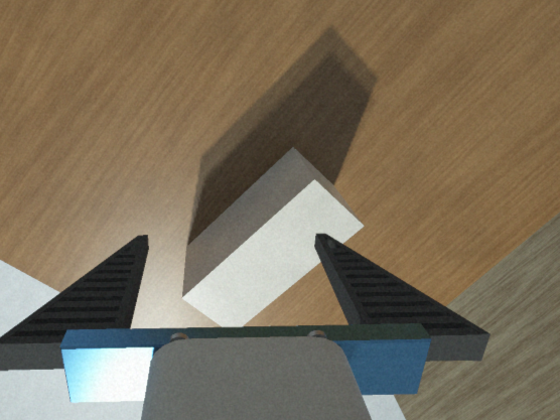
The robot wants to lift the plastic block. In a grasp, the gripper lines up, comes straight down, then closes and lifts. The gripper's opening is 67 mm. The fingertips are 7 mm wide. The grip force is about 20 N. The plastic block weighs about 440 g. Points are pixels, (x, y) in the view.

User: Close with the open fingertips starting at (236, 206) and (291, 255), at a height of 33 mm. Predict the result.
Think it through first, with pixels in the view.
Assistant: Way in: clear.
The fingers overlap it by 34 mm from their tips.
Width at the pads: 53 mm
Once gripped, the pads press on it head-on.
Weight: about 440 g
Center of mass: (263, 237), 5 mm horizontally from the middle of where it's gripped
The pads can hold that.
Answer: It's held firmly, and lifts cleanly.
